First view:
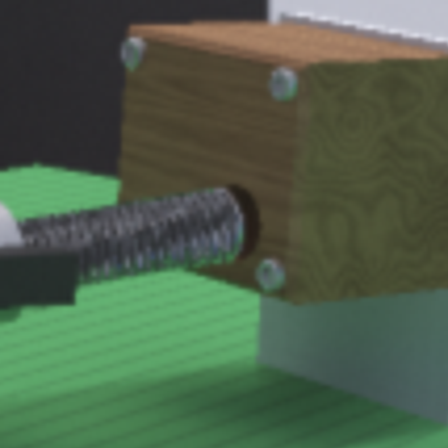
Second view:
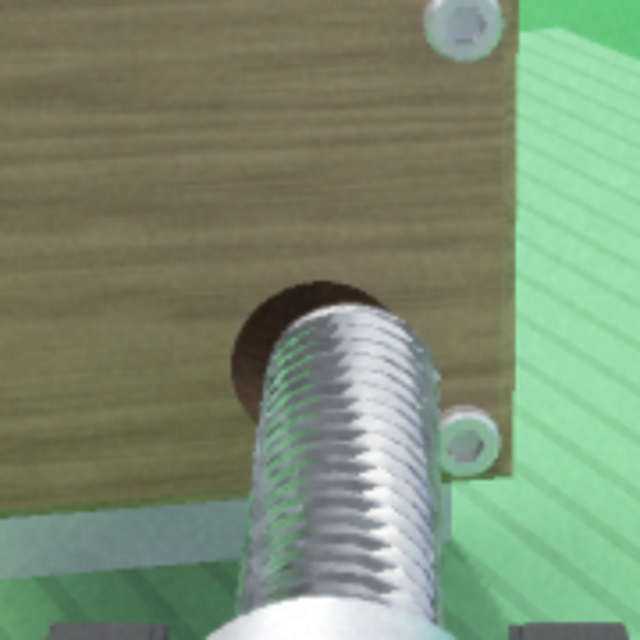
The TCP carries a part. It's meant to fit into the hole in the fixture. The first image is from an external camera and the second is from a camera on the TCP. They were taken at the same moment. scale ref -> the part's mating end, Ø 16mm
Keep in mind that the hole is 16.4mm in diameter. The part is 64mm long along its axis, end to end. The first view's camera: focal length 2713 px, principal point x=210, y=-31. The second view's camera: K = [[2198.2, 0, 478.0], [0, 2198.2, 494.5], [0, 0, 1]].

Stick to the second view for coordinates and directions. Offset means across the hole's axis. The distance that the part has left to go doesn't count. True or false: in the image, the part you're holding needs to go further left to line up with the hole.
True

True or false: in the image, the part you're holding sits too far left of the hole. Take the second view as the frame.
False

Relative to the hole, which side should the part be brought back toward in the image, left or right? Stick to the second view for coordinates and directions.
Left

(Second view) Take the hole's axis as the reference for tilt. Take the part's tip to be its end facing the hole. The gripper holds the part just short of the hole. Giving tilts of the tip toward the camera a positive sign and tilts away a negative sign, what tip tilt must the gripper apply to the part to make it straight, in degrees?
-4°

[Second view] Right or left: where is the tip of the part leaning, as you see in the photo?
right

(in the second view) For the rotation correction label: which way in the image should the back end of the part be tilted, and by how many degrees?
Right, 11°
